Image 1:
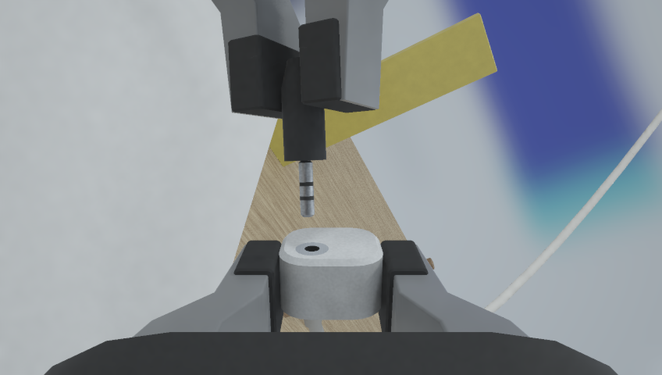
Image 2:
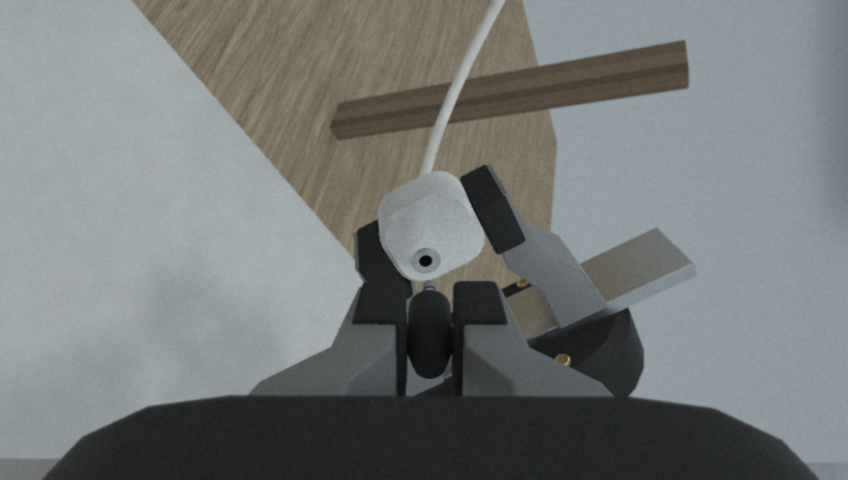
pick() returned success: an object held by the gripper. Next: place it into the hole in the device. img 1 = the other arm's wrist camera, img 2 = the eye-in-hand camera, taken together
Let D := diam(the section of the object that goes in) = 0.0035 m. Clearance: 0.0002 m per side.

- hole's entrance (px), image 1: (312,248)
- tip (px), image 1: (307,216)
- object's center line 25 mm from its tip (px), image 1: (303,115)
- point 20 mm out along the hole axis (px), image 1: (311,173)
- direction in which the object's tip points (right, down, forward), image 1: [0.04, 1.00, 0.06]
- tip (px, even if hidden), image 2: (429,285)
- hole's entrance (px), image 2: (425,260)
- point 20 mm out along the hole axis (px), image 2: (434,301)
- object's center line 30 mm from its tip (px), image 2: (429,343)
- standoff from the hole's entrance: 9.4 mm
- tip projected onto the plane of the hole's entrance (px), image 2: (425,266)
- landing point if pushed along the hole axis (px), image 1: (308,251)
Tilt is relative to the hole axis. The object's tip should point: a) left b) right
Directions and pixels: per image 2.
a
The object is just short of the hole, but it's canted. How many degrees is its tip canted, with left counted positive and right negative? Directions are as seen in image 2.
-5.1°
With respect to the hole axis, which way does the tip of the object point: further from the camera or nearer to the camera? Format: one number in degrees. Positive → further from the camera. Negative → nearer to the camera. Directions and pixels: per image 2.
9.9
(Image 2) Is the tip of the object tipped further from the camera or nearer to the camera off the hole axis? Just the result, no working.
further
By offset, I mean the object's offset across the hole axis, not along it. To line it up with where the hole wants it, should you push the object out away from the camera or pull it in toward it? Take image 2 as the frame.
Pull in
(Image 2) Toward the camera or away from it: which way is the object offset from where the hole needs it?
Away
